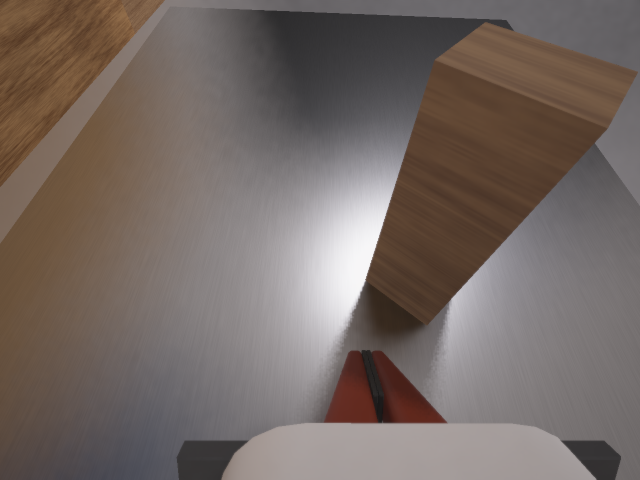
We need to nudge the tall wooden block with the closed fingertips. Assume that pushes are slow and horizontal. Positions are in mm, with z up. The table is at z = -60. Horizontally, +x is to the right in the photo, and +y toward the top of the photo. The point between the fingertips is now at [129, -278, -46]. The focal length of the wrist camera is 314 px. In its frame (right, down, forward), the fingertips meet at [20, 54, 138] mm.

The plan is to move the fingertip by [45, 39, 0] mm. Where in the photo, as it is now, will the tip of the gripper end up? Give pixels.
[446, 284]

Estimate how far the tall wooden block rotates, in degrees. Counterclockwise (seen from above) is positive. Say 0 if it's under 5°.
48

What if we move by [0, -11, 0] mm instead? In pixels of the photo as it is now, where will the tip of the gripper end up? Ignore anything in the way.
[367, 389]
